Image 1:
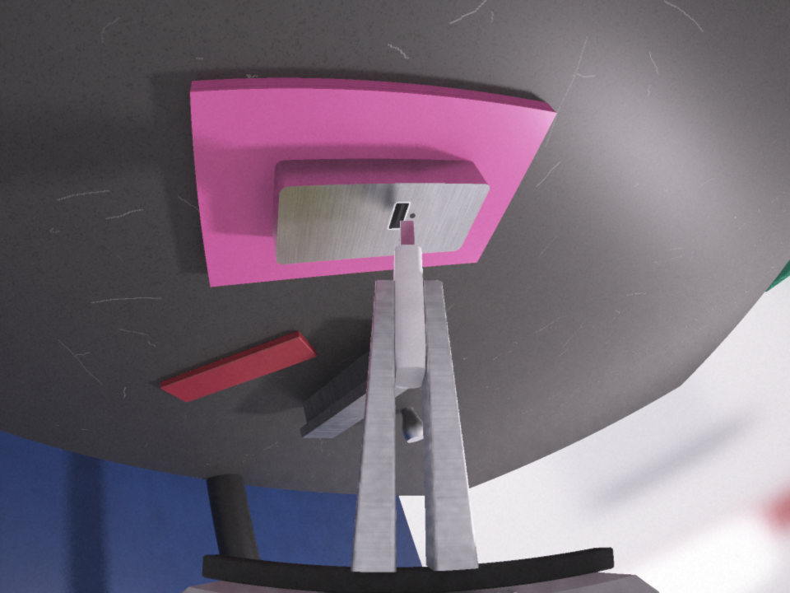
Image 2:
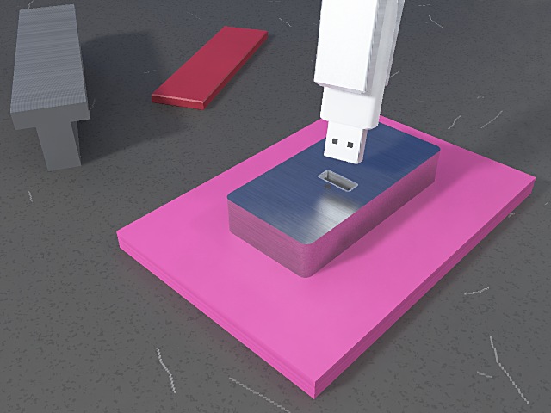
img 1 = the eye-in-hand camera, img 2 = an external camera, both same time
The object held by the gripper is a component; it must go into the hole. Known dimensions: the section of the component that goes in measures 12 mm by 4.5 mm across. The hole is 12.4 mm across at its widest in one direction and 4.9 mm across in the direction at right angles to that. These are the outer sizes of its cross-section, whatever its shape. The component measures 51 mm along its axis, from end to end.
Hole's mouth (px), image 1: (398,216)
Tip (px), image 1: (406,231)
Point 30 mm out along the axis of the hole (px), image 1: (427,283)
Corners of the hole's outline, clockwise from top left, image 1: (396,203), (409,202), (400,228), (388,228)
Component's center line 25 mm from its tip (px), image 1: (407,295)
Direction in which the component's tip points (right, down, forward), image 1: [-0.01, -0.85, 0.53]
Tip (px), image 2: (342,158)
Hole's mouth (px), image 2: (337,180)
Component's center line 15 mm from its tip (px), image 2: (349,113)
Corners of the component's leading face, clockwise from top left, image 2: (323,155), (329,153), (362,161), (357,164)
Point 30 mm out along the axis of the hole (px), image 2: (343,99)
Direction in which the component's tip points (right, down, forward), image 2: [-0.10, 0.92, 0.37]
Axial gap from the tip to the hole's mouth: 8.9 mm
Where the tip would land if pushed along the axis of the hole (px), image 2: (341,181)
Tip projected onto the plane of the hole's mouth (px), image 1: (398,213)
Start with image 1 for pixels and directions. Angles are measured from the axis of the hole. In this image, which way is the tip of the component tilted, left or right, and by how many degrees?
Right, 17 degrees
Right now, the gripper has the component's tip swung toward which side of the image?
Right
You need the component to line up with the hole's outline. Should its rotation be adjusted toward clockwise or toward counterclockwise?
It should be adjusted toward clockwise.
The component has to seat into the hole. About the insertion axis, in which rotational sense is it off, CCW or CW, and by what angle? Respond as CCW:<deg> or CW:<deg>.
CCW:13
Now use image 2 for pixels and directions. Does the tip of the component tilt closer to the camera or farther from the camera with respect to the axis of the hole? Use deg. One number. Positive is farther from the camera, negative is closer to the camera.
-16
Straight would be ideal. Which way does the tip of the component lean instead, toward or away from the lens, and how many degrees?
Toward the lens, 16°
